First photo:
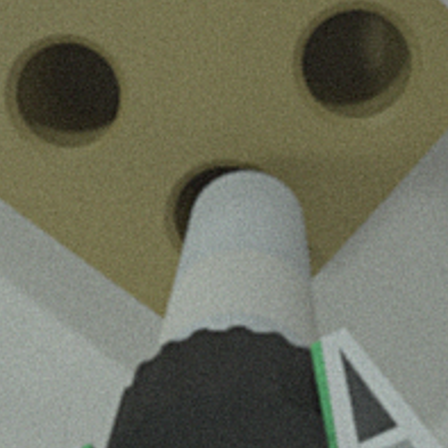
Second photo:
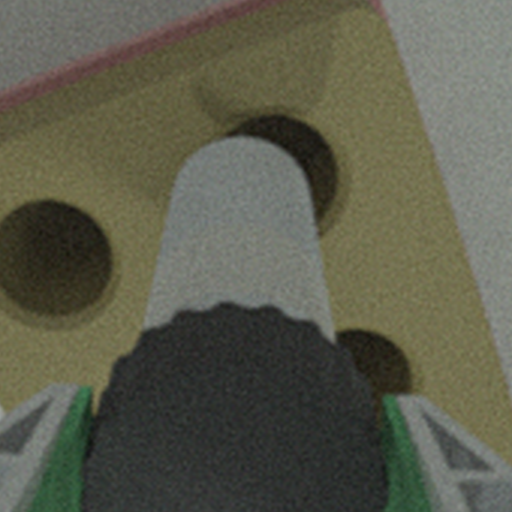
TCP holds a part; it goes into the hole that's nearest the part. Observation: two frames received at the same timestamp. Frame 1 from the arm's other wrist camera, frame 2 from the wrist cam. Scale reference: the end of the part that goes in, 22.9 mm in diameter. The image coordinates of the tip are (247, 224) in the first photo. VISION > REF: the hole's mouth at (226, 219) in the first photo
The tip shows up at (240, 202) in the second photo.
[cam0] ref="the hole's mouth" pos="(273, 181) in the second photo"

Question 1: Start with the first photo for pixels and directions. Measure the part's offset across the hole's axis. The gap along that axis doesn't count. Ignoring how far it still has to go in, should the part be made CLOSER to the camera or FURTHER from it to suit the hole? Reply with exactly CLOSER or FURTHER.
FURTHER
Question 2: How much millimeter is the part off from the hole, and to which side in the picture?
4.5 mm to the right
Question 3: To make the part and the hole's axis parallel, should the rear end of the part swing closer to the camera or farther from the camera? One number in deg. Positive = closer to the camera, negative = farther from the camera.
0
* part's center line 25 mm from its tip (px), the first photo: (244, 271)
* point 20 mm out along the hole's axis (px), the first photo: (222, 253)
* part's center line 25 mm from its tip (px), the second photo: (239, 256)
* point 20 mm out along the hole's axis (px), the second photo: (275, 217)
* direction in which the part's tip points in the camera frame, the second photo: [0.05, -0.34, 0.94]
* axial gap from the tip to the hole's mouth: 11.5 mm
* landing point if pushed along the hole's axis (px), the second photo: (241, 182)
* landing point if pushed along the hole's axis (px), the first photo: (248, 206)
